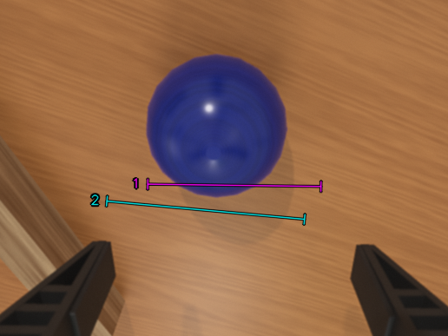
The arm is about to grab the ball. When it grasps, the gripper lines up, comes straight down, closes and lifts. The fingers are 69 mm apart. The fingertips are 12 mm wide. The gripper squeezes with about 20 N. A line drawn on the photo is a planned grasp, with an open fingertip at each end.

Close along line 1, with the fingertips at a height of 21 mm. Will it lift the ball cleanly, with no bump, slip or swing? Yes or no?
No
